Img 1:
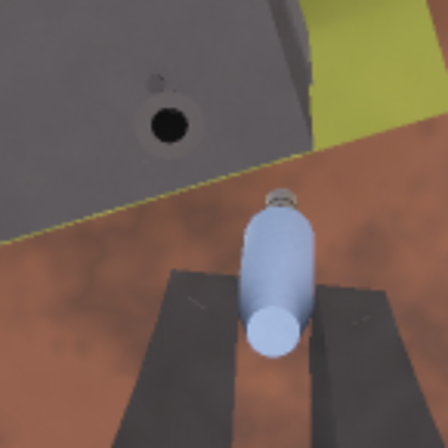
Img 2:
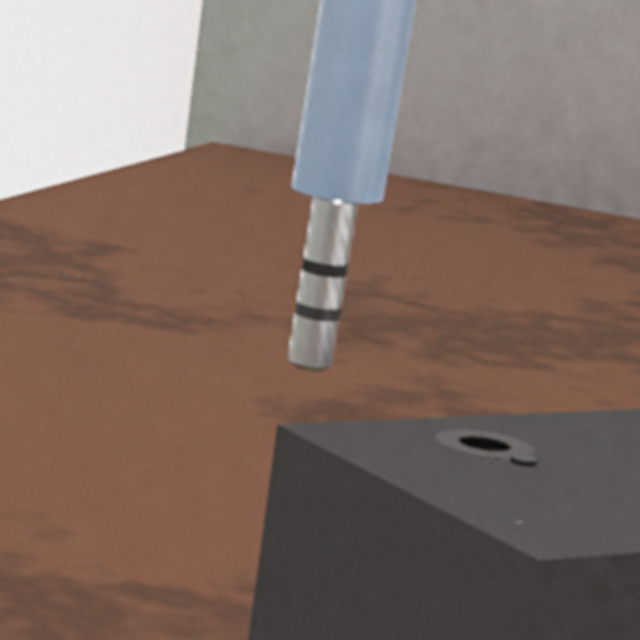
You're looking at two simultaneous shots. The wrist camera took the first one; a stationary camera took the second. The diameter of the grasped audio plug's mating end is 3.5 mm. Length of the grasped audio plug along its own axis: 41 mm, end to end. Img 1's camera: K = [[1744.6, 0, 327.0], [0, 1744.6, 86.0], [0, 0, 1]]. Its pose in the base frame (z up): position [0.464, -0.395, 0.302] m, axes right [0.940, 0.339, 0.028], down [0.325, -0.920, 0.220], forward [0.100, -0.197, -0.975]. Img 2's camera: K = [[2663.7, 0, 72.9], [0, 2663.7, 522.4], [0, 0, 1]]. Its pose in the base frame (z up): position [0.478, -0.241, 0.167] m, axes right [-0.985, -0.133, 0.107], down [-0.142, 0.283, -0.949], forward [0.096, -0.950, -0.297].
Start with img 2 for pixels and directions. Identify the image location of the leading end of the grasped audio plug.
(308, 367)
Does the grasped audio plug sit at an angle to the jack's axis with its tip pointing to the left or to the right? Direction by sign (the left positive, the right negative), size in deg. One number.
+1
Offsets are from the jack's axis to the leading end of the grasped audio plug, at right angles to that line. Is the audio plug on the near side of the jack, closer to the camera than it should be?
No
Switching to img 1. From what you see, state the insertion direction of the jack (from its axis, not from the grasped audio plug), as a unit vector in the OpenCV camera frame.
[-0.03, -0.22, 0.98]
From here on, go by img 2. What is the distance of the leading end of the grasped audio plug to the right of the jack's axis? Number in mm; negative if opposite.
-14.3
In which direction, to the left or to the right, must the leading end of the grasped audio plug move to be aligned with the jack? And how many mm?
right, 14.3 mm
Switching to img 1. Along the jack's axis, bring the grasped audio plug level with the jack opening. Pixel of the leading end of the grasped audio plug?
(281, 193)
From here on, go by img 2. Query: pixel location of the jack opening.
(484, 444)
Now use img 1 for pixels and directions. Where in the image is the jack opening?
(169, 125)
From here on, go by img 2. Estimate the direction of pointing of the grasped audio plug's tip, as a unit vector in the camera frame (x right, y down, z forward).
[-0.13, 0.94, 0.30]
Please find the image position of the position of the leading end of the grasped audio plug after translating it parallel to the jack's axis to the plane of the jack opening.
(303, 408)
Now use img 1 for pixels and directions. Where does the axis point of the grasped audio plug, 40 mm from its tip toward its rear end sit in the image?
(273, 327)
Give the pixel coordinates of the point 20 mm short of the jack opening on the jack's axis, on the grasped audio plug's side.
(157, 174)
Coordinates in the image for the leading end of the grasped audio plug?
(281, 202)
